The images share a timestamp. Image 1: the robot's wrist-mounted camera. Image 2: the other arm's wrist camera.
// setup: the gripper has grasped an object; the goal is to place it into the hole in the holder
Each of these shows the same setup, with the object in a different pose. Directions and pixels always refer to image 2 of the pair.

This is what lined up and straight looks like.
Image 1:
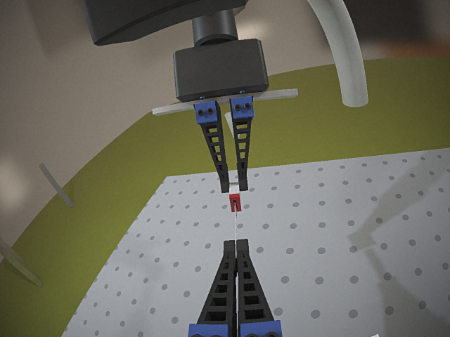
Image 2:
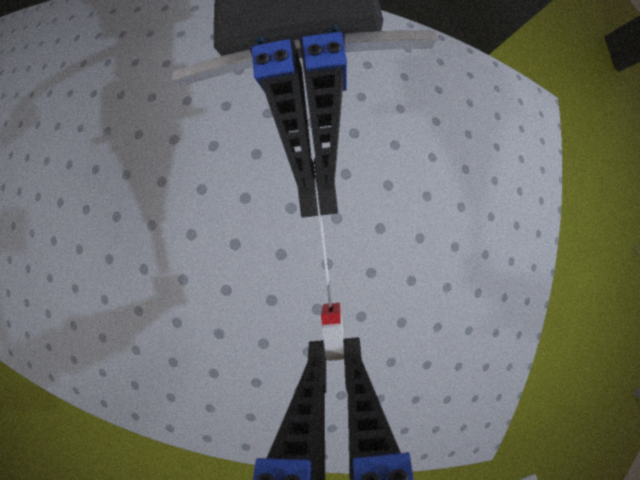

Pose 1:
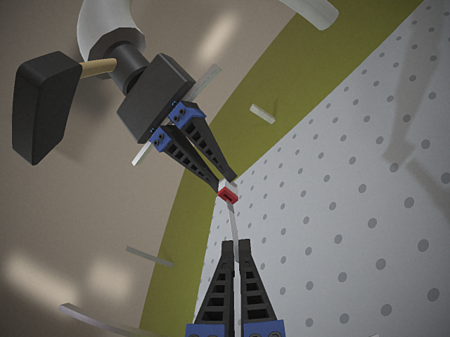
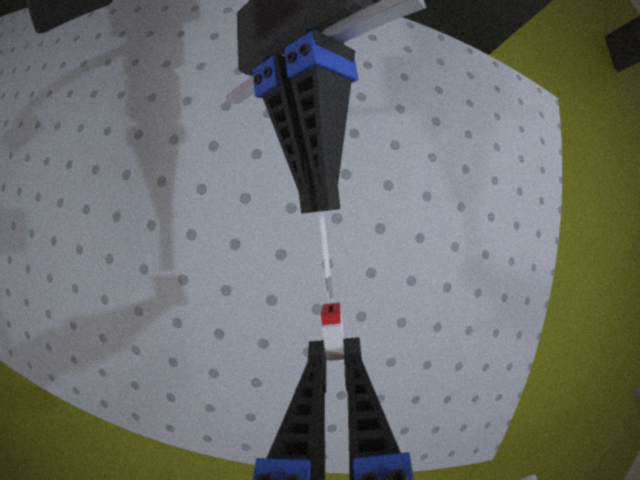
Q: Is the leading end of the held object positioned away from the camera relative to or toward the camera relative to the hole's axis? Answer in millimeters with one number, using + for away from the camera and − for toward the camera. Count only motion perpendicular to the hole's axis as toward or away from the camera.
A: 2.0

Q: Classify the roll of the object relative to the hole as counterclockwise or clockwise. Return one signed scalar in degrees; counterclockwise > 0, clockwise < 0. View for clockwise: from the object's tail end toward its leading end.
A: -10

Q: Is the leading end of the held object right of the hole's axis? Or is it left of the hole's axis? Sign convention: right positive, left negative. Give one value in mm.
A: 0.3

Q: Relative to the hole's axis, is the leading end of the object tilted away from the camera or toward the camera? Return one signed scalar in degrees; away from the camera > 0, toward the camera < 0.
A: -9
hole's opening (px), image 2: (330, 308)

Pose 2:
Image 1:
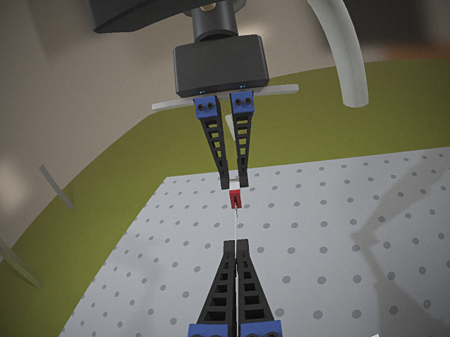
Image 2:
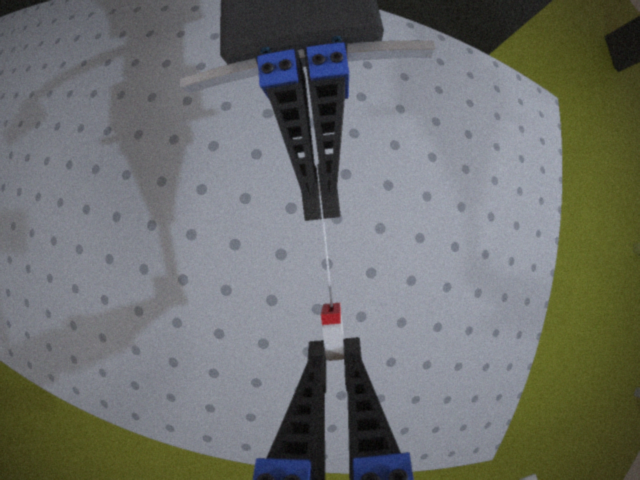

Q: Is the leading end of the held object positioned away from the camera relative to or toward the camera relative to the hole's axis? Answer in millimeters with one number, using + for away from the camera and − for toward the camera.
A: 4.7

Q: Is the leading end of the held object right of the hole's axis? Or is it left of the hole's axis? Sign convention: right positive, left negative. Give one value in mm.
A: 0.6

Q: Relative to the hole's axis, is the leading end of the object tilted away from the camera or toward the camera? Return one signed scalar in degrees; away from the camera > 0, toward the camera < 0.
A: -1
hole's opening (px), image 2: (330, 308)

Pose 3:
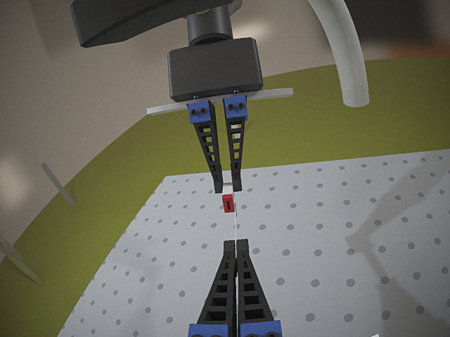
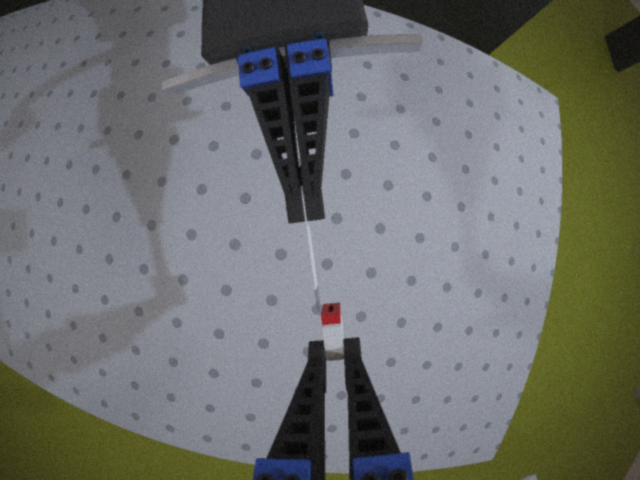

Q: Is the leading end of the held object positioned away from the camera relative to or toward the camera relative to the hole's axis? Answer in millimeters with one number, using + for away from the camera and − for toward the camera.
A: 2.0

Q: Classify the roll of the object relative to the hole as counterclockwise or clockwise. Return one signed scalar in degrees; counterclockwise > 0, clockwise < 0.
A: 0

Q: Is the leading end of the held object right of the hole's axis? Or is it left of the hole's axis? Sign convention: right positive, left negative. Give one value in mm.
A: -5.5

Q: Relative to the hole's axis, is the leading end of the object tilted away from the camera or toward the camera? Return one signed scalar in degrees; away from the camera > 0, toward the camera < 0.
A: 0
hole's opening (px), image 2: (330, 308)
